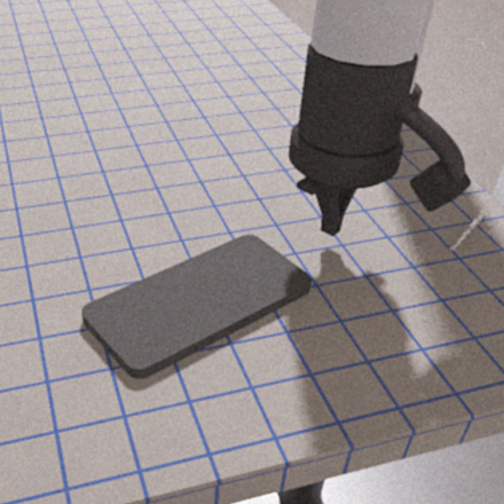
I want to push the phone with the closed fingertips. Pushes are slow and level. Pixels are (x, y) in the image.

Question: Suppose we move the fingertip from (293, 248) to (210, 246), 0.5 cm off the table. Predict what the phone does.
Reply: It slides, and turns counterclockwise by about 25° (seen from above).
